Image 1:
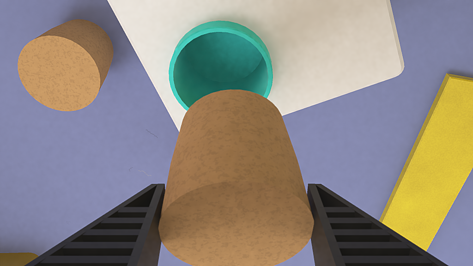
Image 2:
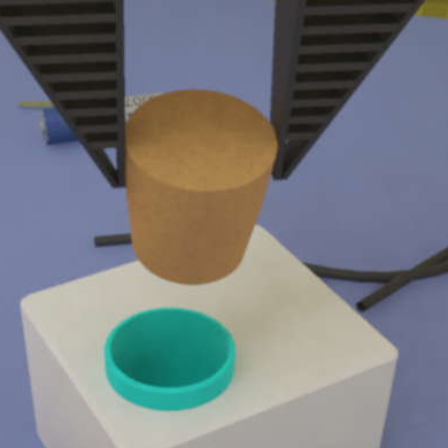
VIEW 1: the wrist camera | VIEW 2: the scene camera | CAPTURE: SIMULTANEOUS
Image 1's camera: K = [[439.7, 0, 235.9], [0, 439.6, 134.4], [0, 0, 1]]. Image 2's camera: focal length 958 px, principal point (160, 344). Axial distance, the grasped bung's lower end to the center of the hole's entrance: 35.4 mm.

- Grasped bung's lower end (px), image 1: (232, 130)
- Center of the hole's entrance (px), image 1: (220, 78)
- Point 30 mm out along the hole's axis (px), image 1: (216, 119)
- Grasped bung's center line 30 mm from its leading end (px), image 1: (236, 216)
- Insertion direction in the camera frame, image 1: [0.02, -0.51, 0.86]
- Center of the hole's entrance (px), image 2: (169, 347)
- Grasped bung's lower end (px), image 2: (188, 242)
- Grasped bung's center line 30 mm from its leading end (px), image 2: (199, 152)
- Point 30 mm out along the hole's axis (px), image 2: (169, 259)
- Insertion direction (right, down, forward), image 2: [0.01, 0.76, 0.65]
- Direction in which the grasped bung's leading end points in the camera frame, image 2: [-0.06, 0.61, 0.79]
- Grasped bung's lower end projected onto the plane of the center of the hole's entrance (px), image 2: (187, 347)
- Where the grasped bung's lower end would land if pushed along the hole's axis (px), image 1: (235, 80)
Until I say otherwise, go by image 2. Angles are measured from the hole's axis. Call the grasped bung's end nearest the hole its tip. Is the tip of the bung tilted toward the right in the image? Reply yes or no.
no
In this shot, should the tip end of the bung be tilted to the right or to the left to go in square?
It should be tilted to the right.
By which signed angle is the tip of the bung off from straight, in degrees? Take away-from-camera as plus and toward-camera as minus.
+11.8°
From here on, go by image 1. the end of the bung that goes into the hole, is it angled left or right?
left
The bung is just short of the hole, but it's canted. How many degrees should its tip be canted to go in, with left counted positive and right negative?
-3.6°
